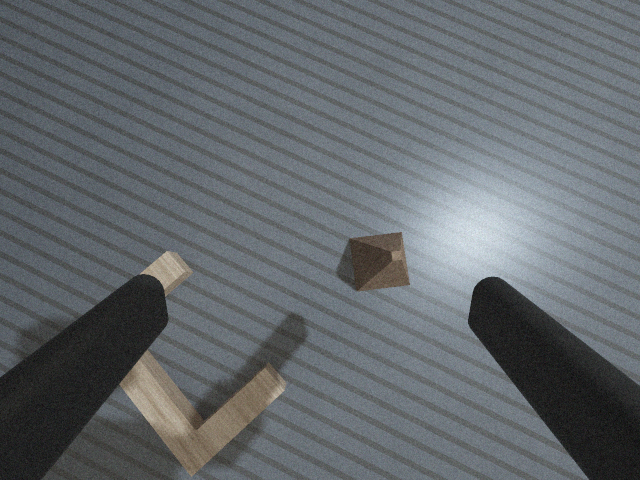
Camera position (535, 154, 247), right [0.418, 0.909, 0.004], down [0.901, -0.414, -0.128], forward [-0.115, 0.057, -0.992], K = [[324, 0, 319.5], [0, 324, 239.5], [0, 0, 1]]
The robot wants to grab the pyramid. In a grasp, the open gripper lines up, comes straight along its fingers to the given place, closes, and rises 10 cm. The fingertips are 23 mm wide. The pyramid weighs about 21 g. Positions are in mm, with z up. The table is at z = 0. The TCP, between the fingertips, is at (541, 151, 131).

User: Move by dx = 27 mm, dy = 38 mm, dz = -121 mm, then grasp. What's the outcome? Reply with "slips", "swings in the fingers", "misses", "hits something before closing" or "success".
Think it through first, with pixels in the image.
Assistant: Open fingertips: (309, 303) and (456, 304)
Their height above the table: 10 mm
Way in: clear.
Between the pads: nothing. They close 5 mm short of it.
Answer: misses

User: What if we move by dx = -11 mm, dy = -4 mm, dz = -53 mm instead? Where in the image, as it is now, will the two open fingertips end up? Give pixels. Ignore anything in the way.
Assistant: (201, 278) and (404, 280)

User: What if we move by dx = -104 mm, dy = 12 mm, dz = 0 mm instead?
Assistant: (101, 44) and (370, 46)
